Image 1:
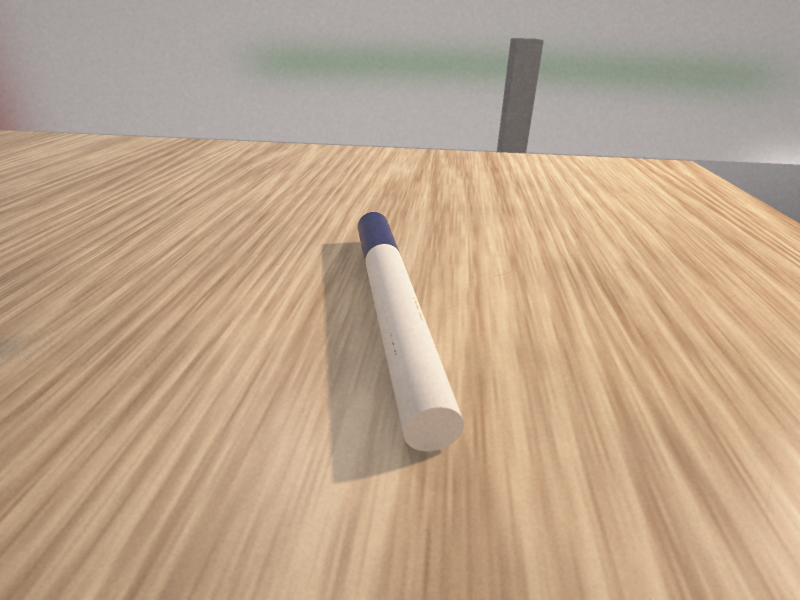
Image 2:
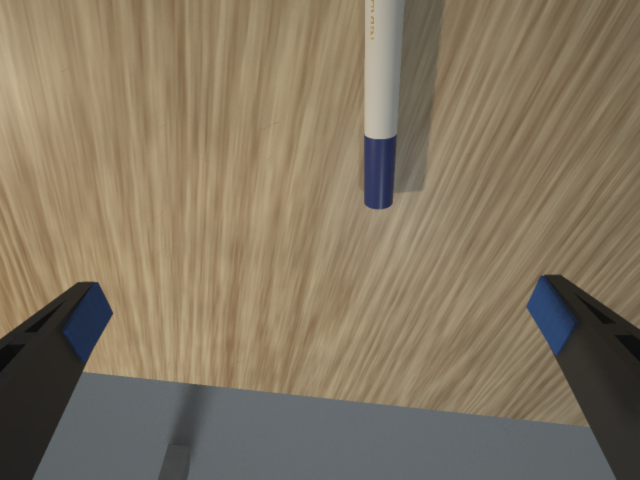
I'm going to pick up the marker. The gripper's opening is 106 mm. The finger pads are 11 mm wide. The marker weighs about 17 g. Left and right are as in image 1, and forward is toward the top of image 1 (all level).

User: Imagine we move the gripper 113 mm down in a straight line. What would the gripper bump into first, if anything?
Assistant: Nothing
